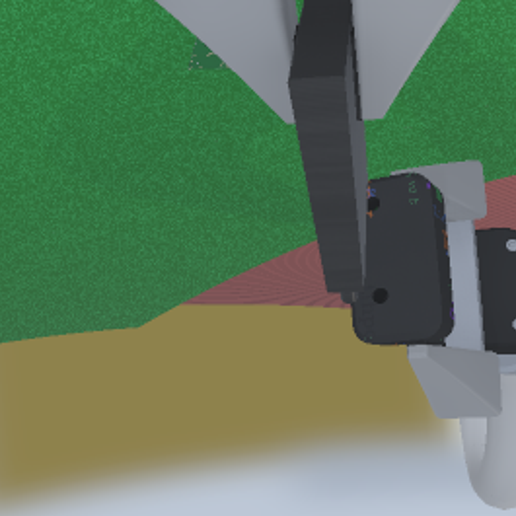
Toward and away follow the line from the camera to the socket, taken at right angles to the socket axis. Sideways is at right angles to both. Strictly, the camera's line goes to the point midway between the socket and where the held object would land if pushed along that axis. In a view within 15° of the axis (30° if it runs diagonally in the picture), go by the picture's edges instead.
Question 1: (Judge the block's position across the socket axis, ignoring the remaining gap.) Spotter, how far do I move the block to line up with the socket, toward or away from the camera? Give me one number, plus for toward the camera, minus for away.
-4.1 mm
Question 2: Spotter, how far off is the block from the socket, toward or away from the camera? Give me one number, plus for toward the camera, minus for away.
+4.1 mm
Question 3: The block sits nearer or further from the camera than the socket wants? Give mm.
Nearer, 4.1 mm.
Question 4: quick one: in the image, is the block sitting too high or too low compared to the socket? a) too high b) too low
b
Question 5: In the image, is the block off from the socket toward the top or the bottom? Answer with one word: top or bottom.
bottom
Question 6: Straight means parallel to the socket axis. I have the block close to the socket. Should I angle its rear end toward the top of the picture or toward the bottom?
Bottom
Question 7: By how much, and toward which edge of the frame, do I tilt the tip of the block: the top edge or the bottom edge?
33.2° toward the top edge
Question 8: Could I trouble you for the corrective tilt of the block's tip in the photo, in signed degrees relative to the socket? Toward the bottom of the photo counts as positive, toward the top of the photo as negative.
-33.2°
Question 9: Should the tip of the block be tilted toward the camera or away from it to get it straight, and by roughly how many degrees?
Toward the camera, 4.1°
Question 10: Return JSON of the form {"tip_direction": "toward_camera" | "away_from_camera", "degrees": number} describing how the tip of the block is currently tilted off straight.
{"tip_direction": "away_from_camera", "degrees": 4.1}
